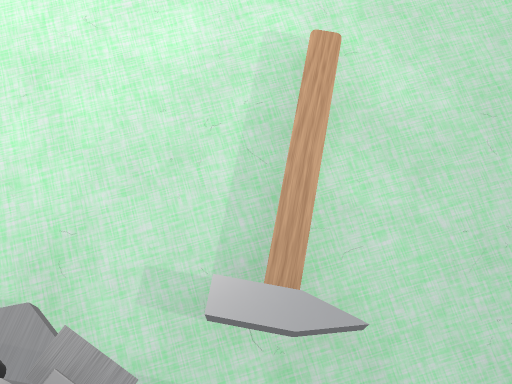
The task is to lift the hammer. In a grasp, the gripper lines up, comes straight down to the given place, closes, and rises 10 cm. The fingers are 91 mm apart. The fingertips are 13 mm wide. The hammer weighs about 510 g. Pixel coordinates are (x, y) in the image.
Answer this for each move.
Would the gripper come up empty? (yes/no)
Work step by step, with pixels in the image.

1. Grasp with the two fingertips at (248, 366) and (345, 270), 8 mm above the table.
Way in: clear.
The fingers overlap it by 18 mm from their tips.
Width at the pads: 35 mm
Once gripped, the pads press on it about 10° from head-on.
Weight: about 510 g
Center of mass: (276, 290), 22 mm horizontally from the middle of where it's gripped
The pads can hold that.
Answer: no
